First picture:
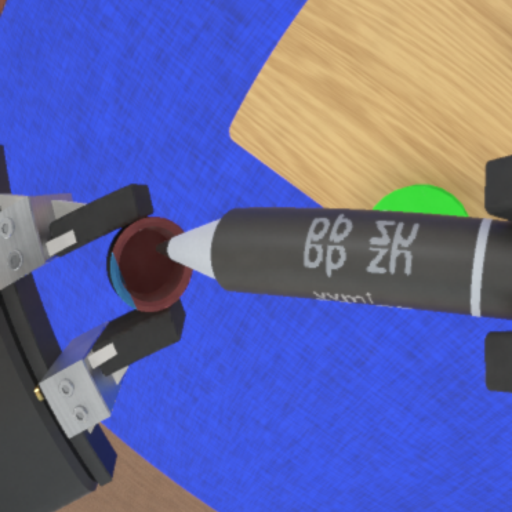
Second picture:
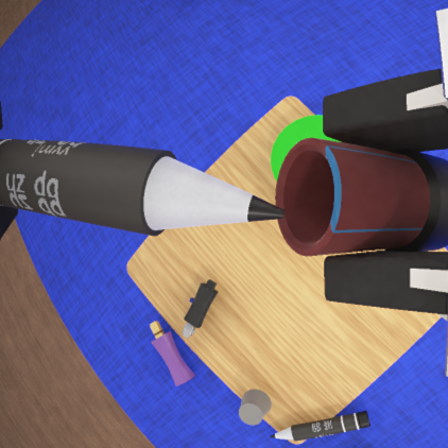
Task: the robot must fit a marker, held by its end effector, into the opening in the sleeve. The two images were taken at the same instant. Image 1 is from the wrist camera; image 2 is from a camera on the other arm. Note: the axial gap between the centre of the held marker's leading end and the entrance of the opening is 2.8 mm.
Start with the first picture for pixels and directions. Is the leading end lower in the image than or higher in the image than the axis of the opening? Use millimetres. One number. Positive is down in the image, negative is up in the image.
-3.6
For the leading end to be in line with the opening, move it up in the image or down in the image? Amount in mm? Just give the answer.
down, 3.6 mm
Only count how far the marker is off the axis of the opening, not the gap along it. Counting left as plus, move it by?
1.8 mm
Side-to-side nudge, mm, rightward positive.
-1.8 mm
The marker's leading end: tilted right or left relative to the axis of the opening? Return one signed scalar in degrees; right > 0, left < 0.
-35.0
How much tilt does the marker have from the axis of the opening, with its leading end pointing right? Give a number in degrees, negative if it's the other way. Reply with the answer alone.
-35.0
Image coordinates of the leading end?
(158, 248)
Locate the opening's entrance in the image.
(152, 264)
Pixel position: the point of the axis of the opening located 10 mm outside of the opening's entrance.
(156, 266)
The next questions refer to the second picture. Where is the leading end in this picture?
(283, 214)
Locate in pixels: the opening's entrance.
(302, 196)
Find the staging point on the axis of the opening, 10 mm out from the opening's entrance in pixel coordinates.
(253, 195)
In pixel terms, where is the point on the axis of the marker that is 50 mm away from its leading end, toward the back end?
(76, 181)
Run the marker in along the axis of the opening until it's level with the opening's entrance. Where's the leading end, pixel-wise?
(296, 214)
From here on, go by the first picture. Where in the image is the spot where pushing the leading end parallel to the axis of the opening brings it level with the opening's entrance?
(157, 248)
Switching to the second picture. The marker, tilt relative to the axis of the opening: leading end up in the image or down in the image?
down
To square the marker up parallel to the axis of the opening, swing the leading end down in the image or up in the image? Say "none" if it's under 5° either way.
up
